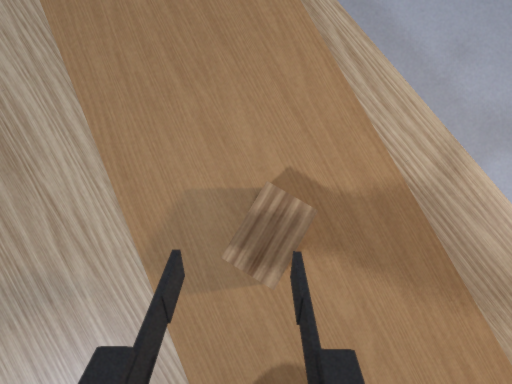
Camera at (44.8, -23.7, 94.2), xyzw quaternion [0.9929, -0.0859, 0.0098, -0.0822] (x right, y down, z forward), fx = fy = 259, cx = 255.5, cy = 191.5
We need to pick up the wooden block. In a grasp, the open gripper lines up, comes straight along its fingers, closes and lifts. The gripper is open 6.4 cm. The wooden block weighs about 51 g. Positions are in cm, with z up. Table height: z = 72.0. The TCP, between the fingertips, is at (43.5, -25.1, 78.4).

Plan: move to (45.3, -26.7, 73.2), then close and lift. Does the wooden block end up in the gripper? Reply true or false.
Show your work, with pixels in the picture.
Open fingertips: (226, 271) and (308, 272)
Their height above the table: 1.2 cm
Way in: clear.
The fingers overlap it by 1.9 cm from their tips.
They meet a corner or a slope.
That's too steep for friction to hold.
Answer: false

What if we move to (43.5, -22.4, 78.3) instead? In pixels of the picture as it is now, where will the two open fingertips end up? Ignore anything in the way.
(177, 216) and (282, 218)

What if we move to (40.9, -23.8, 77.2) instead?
(145, 247) and (245, 248)

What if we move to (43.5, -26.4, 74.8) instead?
(198, 275) and (287, 276)

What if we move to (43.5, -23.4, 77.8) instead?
(182, 233) and (284, 234)

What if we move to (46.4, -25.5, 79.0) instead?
(231, 261) and (344, 263)

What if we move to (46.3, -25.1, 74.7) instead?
(234, 250) and (321, 251)

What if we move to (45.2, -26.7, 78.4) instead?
(216, 285) and (326, 286)
